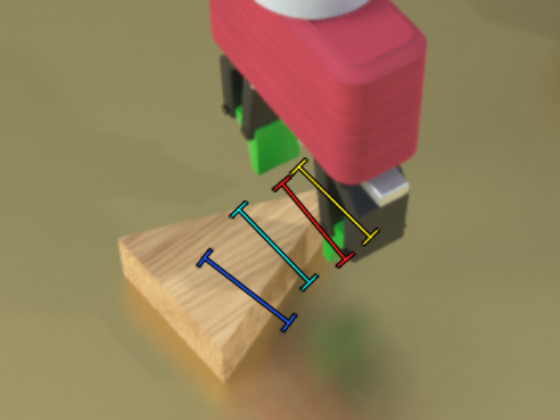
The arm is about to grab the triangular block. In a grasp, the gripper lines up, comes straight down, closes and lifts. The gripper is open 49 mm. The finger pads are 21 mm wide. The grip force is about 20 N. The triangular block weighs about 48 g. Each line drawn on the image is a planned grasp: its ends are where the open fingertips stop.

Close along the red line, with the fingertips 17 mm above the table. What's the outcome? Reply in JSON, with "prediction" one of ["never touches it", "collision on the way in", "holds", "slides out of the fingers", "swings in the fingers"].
{"prediction": "holds"}
